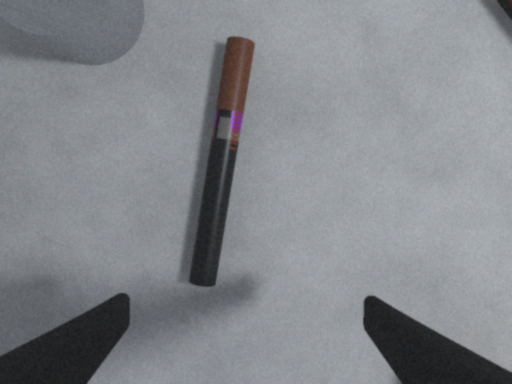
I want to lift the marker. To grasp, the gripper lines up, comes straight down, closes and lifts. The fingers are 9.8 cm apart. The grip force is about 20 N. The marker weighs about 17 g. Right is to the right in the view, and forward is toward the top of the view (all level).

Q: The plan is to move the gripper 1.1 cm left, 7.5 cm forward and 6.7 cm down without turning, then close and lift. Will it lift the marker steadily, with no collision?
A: Yes.

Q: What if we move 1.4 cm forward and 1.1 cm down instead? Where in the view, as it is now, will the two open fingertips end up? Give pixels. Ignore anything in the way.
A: (136, 271) and (357, 274)

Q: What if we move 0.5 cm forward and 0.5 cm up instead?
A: (126, 303) and (367, 305)
